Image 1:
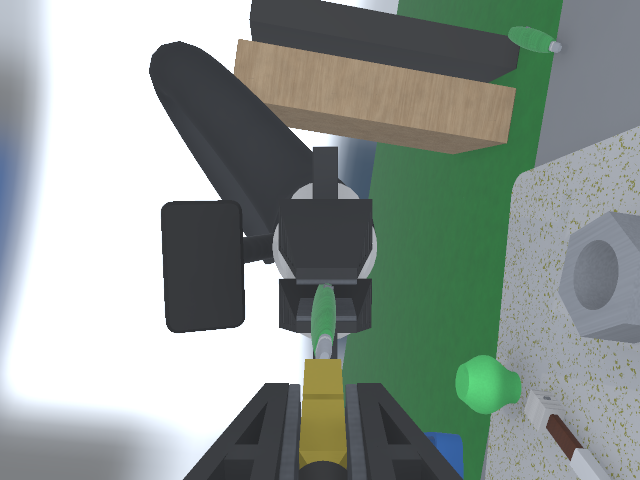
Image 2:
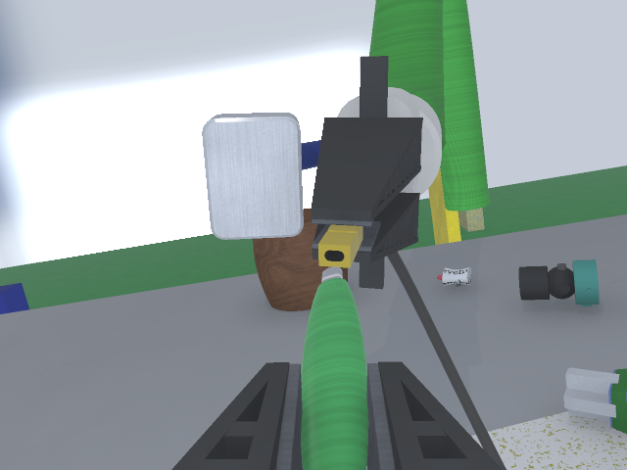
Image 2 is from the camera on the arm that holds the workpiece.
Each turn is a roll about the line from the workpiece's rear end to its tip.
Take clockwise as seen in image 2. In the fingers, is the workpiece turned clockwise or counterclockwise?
counterclockwise
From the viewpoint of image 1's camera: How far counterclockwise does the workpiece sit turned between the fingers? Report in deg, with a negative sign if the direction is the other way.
-16
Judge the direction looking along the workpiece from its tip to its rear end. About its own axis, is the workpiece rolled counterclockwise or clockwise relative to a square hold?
clockwise
